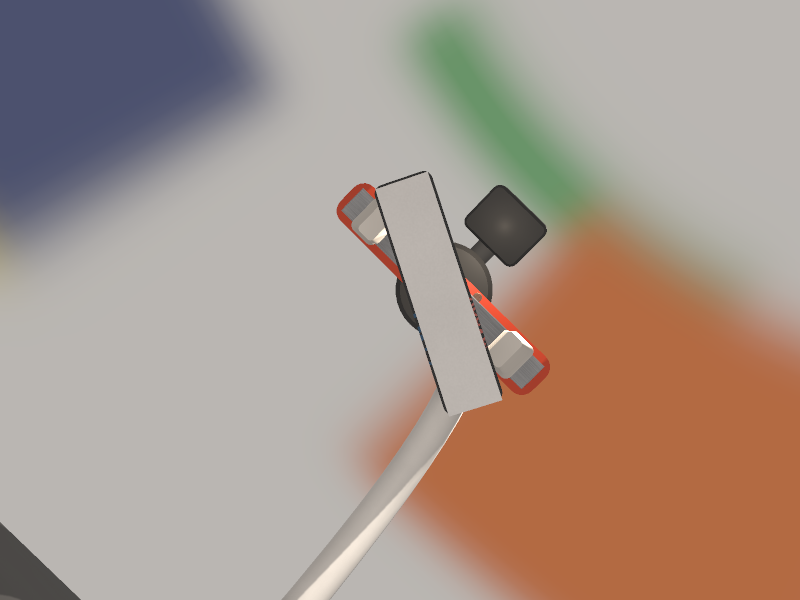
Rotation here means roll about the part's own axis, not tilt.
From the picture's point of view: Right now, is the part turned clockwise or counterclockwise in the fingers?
clockwise
